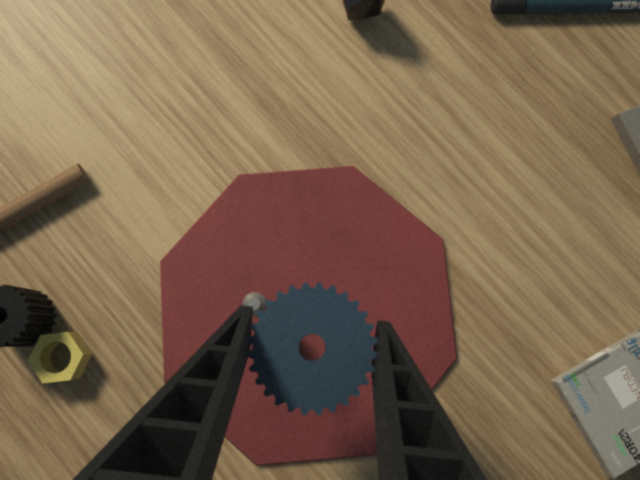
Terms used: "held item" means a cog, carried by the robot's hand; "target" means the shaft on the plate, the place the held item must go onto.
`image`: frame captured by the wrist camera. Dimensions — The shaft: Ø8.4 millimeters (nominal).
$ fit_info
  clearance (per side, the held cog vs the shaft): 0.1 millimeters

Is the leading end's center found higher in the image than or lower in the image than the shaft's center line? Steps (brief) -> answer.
Leading end at (312, 347), shaft at (253, 303)
Gap along the axis ≈ 10.4 mm
Pushed straight on, it lands at (312, 347)
Its miss has a component of 43.4 px down in the image
Scale that way ≈ 2.86 px/mm
Offset = 43.4 / 2.86 = 15.2 mm
=> lower

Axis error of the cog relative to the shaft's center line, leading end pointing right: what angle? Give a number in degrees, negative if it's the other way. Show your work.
Leading end at (312, 347)
10 mm back along its center line: (312, 347)
If it were straight, that would be at (312, 347)
The difference has a component of 0.1 px left
At about 3.16 px/mm, that's 0.1 / 3.16 = 0.0 mm
Its back end leans asin(0.0 / 10) = 0° that way
=> 0

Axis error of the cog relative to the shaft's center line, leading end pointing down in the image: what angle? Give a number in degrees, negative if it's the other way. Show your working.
Leading end at (312, 347)
10 mm back along its center line: (312, 347)
If it were straight, that would be at (312, 347)
The difference has a component of 0.1 px up in the image
At about 3.21 px/mm, that's 0.1 / 3.21 = 0.0 mm
Its back end leans asin(0.0 / 10) = 0° that way
=> 0

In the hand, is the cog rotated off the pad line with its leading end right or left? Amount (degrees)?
0°

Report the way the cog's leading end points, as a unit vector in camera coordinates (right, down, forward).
[-0.01, 0.17, 0.99]

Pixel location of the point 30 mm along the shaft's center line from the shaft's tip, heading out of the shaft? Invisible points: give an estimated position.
(244, 297)
